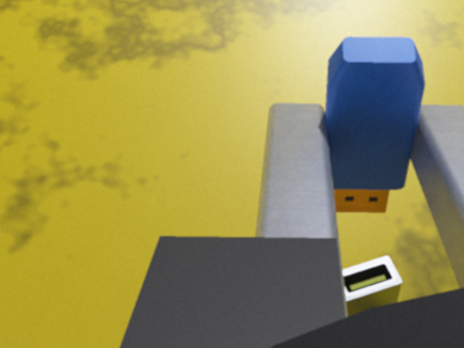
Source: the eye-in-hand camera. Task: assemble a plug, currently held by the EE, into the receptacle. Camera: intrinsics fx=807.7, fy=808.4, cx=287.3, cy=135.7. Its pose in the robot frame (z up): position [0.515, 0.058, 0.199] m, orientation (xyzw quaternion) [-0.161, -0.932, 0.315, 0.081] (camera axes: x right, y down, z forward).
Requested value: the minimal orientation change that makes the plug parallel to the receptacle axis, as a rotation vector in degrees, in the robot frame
[3, -2, 0]
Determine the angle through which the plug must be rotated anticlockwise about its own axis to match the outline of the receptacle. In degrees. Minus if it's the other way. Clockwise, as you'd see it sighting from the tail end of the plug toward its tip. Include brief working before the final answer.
Across its tip, its midline runs from (332, 204) to (385, 205)
Matched to the receptacle, that would run from (334, 212) to (382, 197)
So it's rolled about 21° clockwise
=> 21
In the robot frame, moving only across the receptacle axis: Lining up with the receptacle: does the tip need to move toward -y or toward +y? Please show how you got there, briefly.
Move to the right ≈ 4.6 mm, along [-0.85, 0.53, 0.04]
Move further from the camera ≈ -0.1 mm, along [-0.53, -0.85, -0.07]
y: 4.6 × 0.53 + -0.1 × -0.85 = 2.5 mm
=> +y
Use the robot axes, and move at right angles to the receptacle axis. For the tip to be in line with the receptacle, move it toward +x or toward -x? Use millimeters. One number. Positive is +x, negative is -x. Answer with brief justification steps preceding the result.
Move to the right ≈ 4.6 mm, along [-0.85, 0.53, 0.04]
Move further from the camera ≈ -0.1 mm, along [-0.53, -0.85, -0.07]
x: 4.6 × -0.85 + -0.1 × -0.53 = -3.9 mm
=> -3.9
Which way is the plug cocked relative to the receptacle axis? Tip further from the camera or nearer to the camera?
further
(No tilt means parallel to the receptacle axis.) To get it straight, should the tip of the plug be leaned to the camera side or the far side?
Lean it 4° to the camera side.
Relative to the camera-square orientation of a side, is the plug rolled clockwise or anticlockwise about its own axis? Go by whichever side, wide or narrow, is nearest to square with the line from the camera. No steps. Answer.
anticlockwise
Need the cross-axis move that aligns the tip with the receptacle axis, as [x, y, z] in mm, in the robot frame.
[-3.9, 2.5, 0.2]
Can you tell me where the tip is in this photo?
(359, 204)
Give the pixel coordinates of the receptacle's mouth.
(366, 278)
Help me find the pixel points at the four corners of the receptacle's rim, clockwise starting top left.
(340, 277), (384, 262), (393, 278), (348, 293)
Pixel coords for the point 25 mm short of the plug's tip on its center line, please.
(367, 136)
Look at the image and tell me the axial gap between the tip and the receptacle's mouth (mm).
29.4
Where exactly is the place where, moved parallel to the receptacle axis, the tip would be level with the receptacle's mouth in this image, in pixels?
(349, 274)
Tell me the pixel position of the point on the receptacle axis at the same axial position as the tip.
(379, 208)
